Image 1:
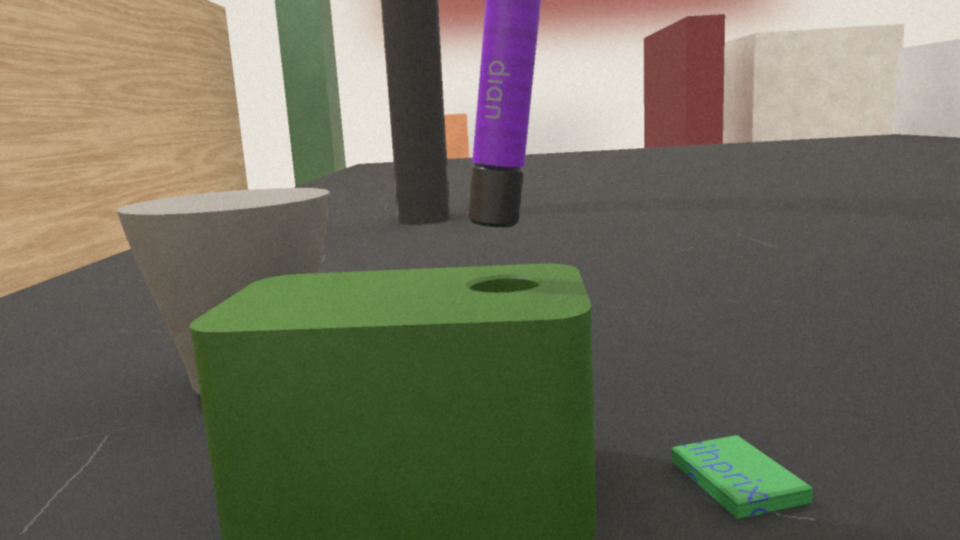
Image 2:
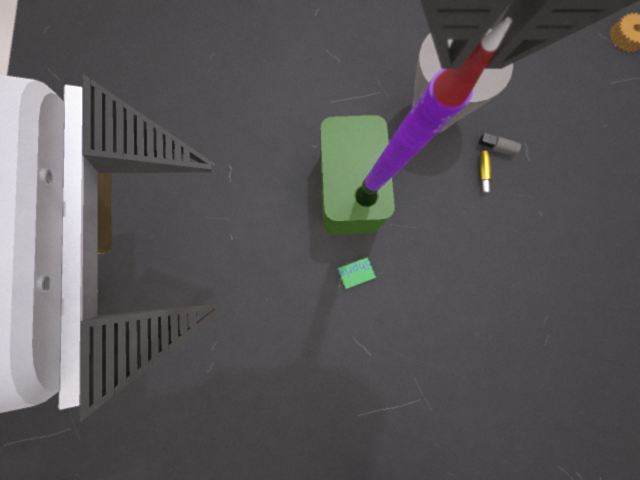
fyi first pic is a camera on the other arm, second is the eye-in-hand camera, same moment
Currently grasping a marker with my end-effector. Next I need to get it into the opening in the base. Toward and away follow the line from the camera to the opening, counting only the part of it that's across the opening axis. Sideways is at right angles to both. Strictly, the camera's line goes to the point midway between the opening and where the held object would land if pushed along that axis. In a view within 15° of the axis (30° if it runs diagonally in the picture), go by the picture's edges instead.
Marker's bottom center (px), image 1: (492, 223)
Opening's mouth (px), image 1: (503, 283)
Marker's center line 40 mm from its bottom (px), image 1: (510, 33)
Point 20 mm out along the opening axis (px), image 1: (499, 193)
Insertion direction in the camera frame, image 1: [0.06, 0.97, 0.22]
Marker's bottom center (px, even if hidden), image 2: (370, 186)
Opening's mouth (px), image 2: (366, 195)
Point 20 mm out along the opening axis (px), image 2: (371, 184)
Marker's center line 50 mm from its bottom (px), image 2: (390, 161)
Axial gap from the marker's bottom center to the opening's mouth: 13.3 mm
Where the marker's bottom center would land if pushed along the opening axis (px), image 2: (366, 193)
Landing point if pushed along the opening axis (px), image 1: (495, 282)

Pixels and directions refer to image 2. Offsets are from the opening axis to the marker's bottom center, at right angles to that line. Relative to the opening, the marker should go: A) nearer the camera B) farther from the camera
A

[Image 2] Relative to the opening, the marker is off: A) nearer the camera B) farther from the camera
B

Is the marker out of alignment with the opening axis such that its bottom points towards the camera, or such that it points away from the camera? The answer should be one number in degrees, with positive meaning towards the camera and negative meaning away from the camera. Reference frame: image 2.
-7

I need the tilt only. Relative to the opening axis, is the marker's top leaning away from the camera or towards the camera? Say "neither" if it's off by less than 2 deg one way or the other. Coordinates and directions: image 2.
Towards
